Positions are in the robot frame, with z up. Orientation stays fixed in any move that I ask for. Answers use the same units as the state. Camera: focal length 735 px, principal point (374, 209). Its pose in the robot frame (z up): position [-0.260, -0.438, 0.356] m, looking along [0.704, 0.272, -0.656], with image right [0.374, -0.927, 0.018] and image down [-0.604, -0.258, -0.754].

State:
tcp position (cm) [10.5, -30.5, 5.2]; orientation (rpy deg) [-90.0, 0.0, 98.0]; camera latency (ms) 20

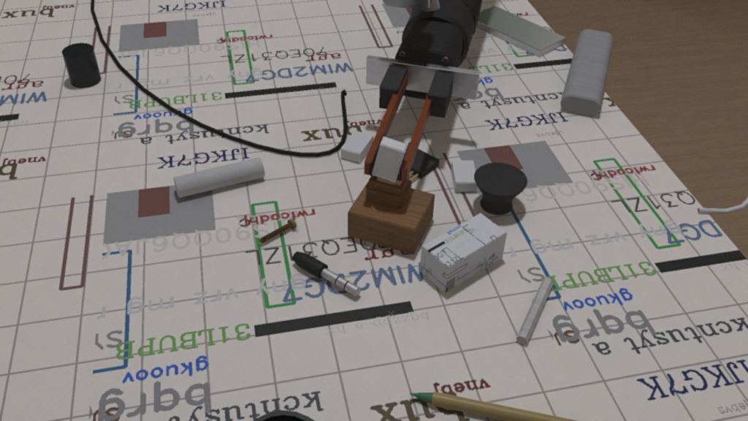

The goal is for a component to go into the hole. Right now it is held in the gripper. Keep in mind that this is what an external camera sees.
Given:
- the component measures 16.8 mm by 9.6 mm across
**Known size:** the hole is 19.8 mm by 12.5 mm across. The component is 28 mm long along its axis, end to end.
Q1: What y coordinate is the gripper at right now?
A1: -30.5 cm
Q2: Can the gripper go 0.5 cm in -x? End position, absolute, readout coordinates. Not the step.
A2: [10.0, -30.5, 5.2]
